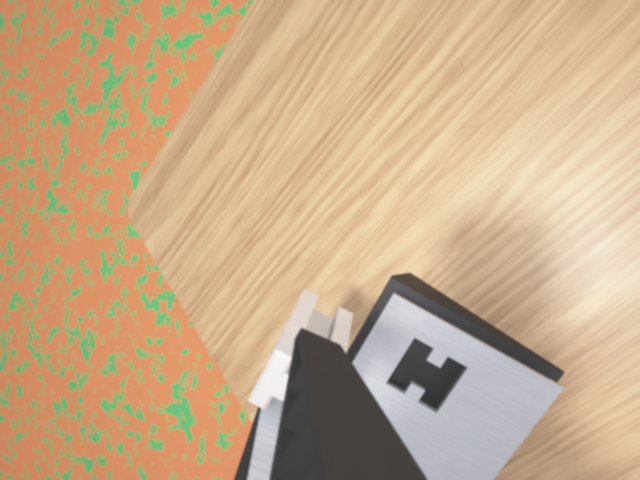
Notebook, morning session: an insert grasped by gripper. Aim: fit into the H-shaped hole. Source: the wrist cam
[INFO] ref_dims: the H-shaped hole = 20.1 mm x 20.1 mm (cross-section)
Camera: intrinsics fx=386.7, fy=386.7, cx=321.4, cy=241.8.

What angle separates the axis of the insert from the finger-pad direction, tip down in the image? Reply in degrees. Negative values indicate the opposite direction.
-4
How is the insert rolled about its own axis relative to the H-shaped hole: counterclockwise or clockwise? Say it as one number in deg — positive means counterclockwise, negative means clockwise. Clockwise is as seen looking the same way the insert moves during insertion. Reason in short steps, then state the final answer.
Across its tip, its midline runs from (296, 309) to (338, 331)
Matched to the H-shaped hole, that would run from (296, 309) to (338, 331)
So it's rolled about 0°
=> 0
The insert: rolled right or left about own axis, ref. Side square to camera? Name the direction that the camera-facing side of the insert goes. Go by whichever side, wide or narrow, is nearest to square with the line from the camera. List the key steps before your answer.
Across its tip, its midline runs from (296, 309) to (338, 331)
Square to the camera, that would run from (295, 312) to (340, 328)
So it's rolled about 9° right
=> right
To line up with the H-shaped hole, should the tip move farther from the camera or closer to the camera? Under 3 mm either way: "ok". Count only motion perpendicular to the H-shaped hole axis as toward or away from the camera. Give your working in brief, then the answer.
Tip at (317, 320), H-shaped hole at (425, 375)
Gap along the axis ≈ 8.2 mm
Pushed straight in, it lands at (322, 312)
Its miss has a component of 41.9 px closer to the camera
Scale that way ≈ 2.67 px/mm
Offset = 41.9 / 2.67 = 15.7 mm
=> farther
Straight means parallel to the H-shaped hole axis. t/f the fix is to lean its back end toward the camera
true
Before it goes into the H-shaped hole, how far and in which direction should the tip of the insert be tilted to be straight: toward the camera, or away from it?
7° away from the camera
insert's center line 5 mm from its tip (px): (315, 328)
